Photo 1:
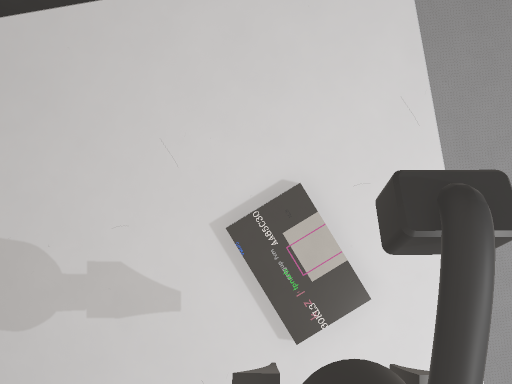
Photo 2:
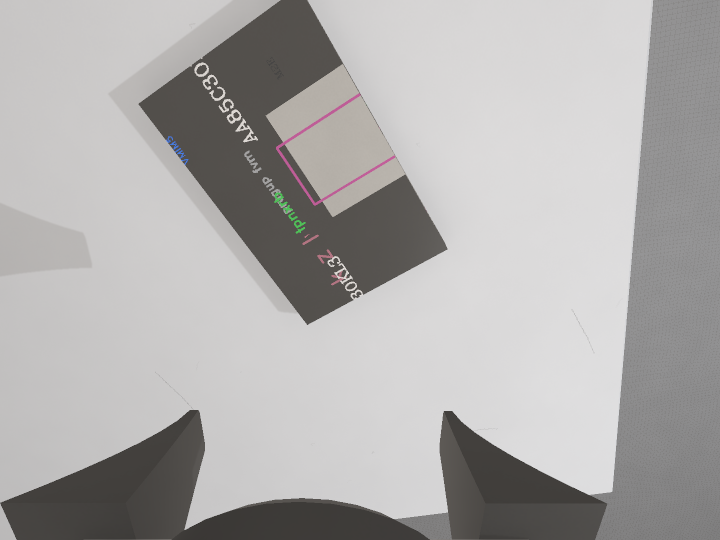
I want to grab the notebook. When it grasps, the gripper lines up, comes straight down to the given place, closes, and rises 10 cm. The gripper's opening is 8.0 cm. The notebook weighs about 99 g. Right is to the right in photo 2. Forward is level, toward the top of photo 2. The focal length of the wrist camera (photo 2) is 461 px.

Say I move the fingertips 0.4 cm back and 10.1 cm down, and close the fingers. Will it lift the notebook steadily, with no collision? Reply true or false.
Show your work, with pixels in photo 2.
Open fingertips: (259, 297) and (408, 298)
Their height above the table: 0.4 cm
Way in: clear.
The fingers overlap it by 0.7 cm from their tips.
They meet a corner or a slope.
That's too steep for friction to hold.
Answer: false
